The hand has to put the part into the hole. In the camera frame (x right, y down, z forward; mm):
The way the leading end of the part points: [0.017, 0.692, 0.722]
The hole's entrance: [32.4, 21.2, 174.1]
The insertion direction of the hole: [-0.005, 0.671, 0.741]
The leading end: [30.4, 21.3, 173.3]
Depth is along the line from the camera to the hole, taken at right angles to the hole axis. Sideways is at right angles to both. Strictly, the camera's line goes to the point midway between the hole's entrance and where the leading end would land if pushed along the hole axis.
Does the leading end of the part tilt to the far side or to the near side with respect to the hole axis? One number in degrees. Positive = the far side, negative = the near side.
-1
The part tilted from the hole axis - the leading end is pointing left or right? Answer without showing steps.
right
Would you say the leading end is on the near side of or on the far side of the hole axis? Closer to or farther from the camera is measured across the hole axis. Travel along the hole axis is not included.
near side
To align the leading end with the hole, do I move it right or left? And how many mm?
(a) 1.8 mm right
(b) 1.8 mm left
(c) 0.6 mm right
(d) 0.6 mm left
a
